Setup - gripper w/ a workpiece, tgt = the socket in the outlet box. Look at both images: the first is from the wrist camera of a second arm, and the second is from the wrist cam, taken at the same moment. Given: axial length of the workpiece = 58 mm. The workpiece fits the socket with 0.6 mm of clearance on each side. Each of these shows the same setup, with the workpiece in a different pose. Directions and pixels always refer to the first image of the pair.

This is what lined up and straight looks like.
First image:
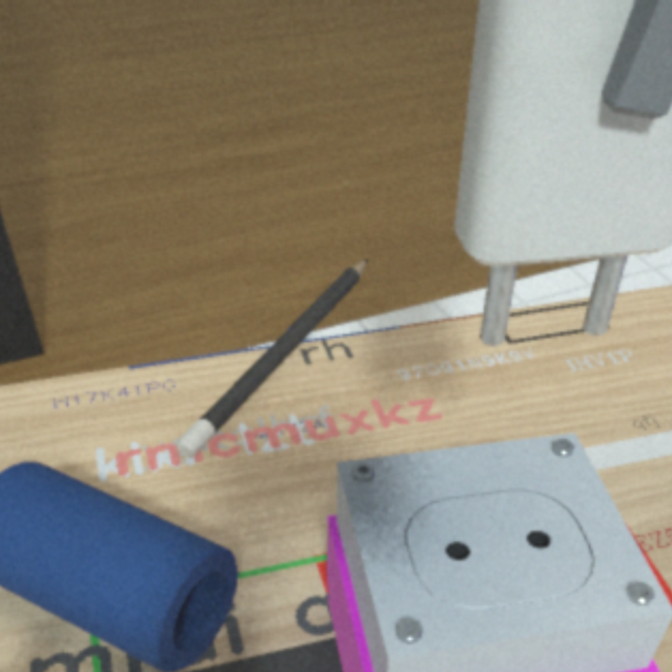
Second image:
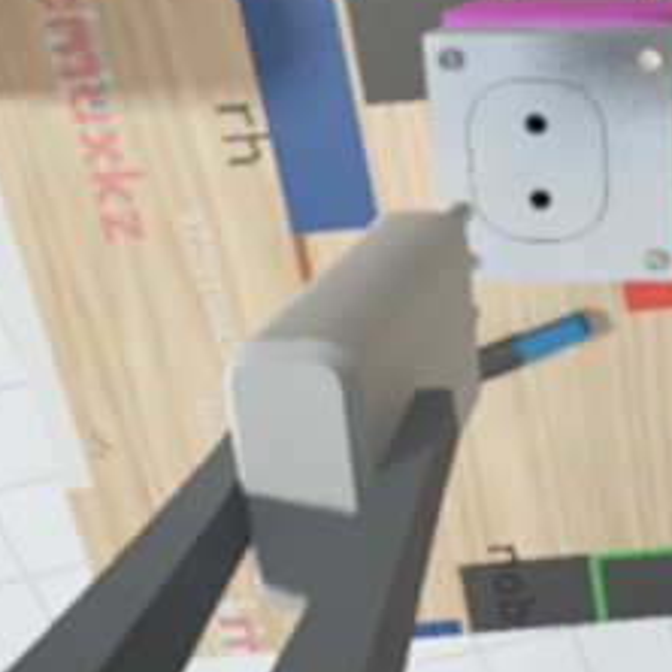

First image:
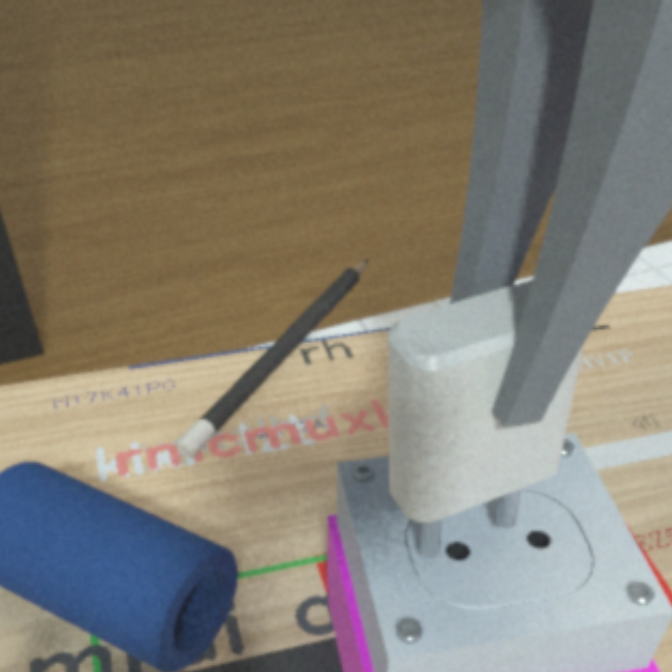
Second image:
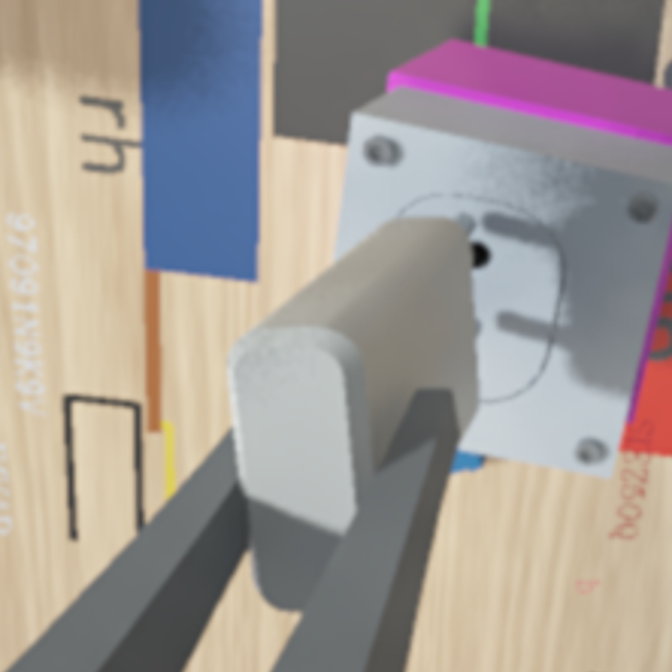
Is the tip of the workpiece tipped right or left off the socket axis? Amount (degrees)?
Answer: 2° right

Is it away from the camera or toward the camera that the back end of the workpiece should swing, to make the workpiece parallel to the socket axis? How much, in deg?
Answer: 2° away

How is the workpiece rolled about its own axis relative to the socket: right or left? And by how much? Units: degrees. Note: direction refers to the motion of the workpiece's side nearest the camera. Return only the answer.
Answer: 13° right

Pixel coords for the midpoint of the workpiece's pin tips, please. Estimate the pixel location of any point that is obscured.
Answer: (468, 537)

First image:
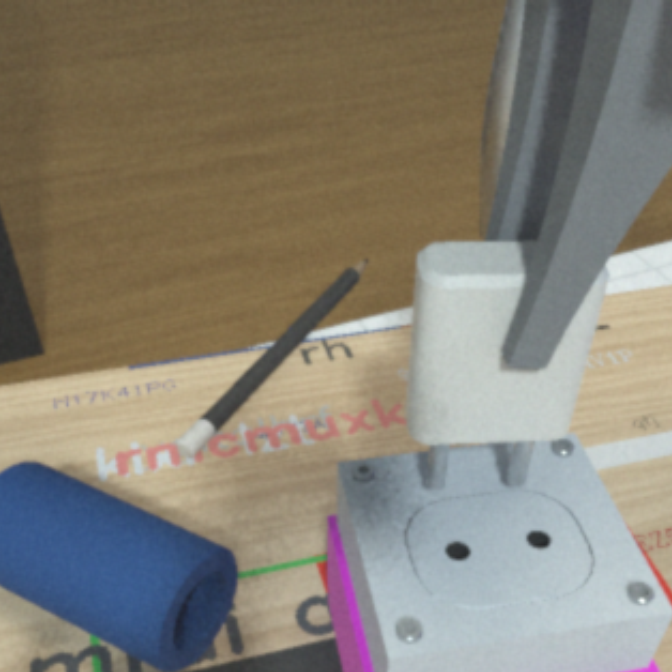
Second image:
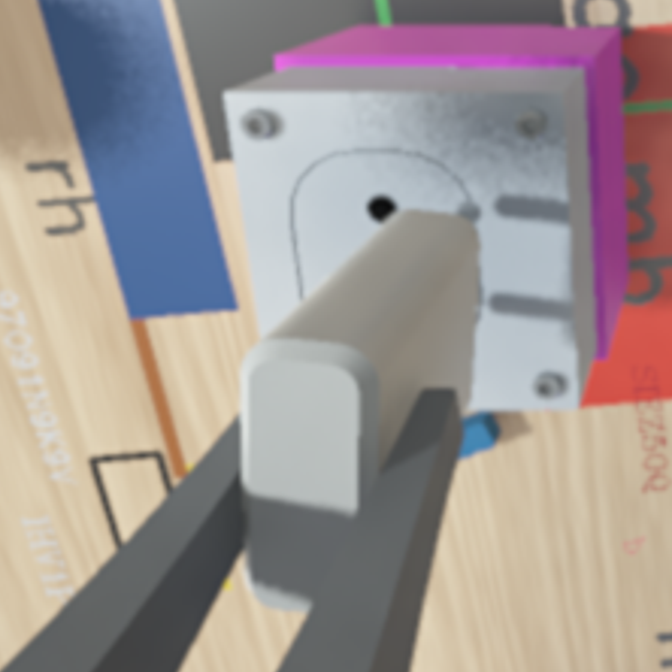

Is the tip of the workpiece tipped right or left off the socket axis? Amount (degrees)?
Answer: 0°

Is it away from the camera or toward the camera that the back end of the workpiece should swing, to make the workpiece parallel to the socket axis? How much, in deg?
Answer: 0°

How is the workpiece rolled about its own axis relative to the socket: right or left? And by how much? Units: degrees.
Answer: 7° left

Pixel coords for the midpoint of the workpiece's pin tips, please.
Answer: (475, 483)

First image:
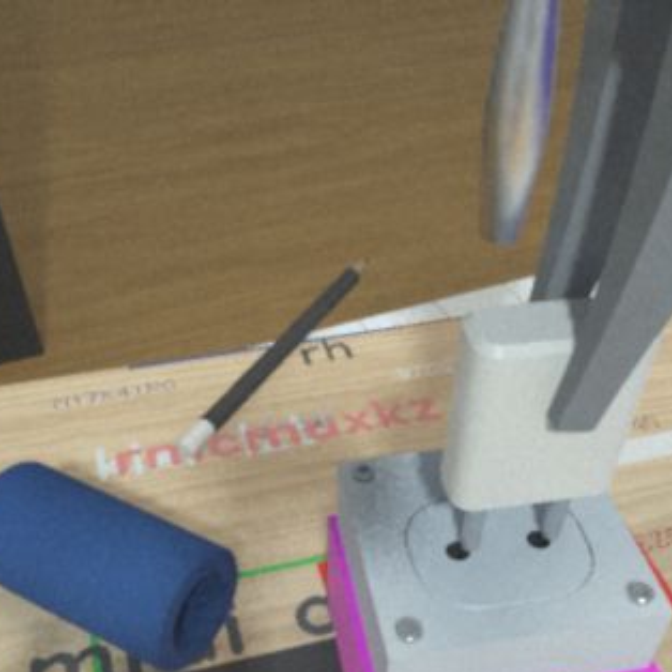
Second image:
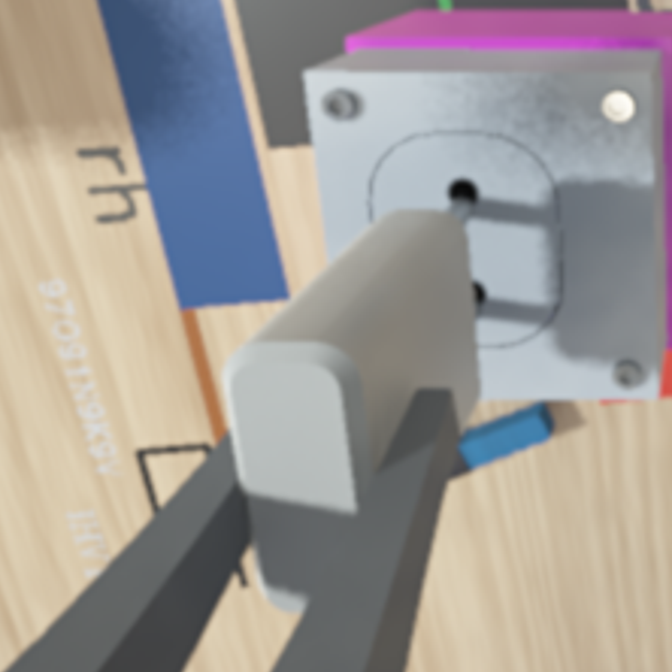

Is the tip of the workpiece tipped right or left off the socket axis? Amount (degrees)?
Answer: 1° left

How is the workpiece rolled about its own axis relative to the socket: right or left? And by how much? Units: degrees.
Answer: 0°

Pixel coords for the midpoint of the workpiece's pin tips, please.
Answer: (510, 539)

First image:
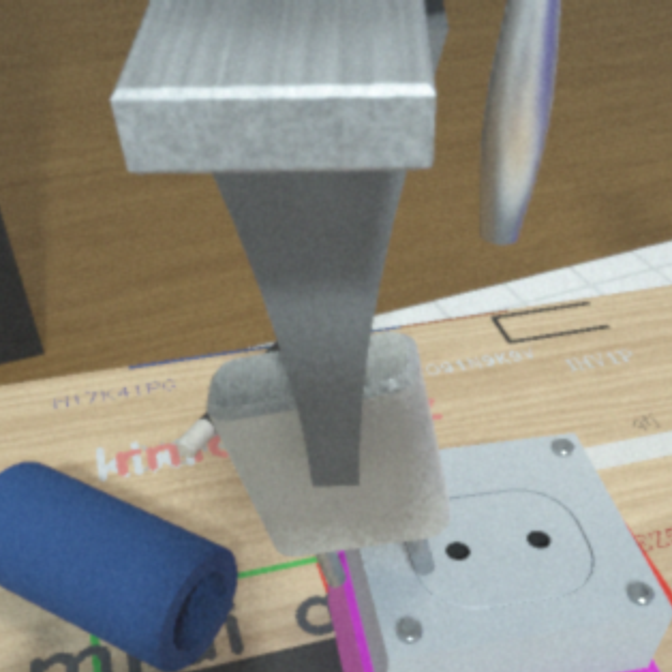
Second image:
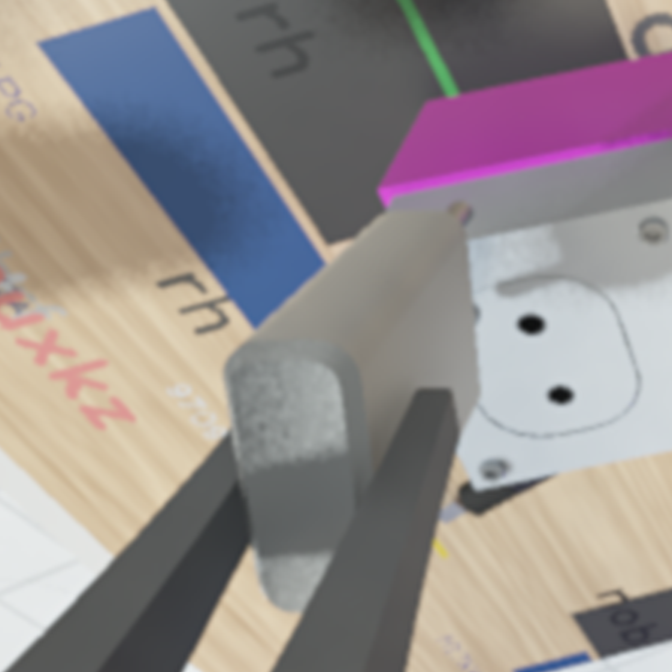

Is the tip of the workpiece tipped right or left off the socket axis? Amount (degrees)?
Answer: 13° right

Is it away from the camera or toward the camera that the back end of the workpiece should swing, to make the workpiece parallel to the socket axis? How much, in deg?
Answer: 6° away

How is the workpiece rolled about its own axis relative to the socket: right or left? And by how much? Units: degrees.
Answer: 11° left

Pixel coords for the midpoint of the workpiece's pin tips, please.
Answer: (380, 574)

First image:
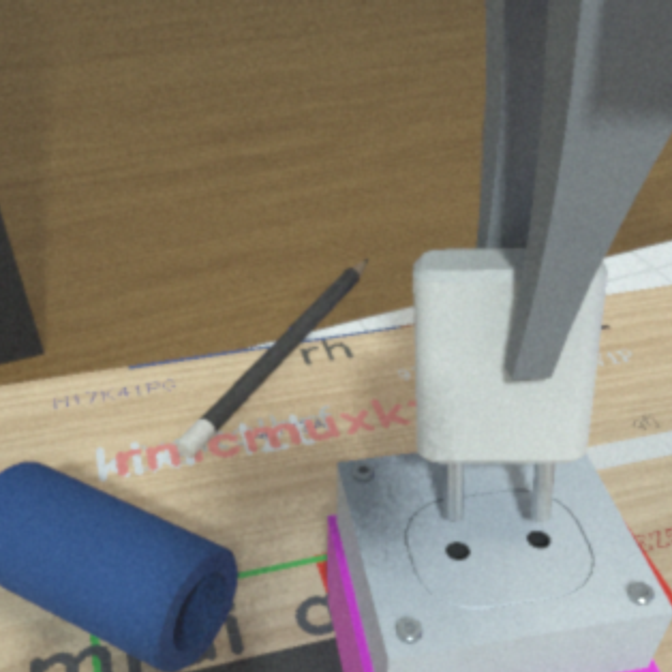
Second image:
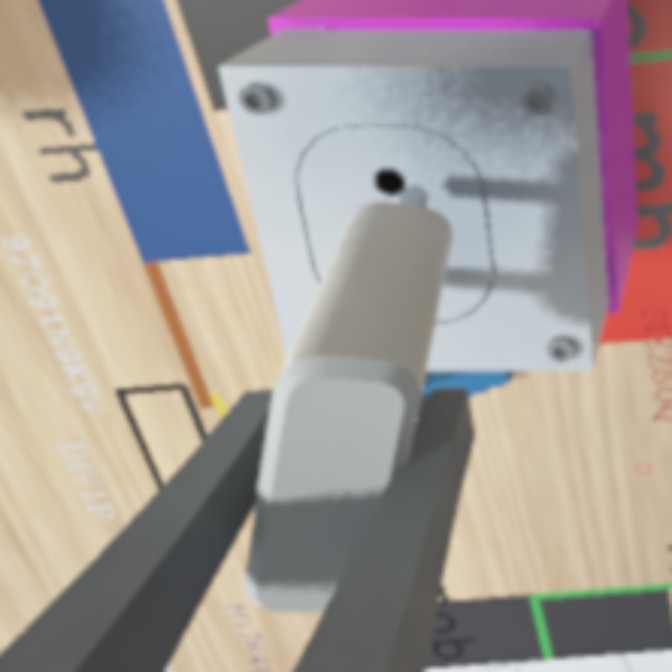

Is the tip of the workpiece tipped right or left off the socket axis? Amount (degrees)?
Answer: 7° right

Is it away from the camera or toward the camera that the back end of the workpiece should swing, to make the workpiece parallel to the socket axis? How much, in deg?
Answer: 10° toward

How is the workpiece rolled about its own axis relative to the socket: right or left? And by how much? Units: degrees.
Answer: 16° left

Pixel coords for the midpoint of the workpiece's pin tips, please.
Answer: (497, 517)
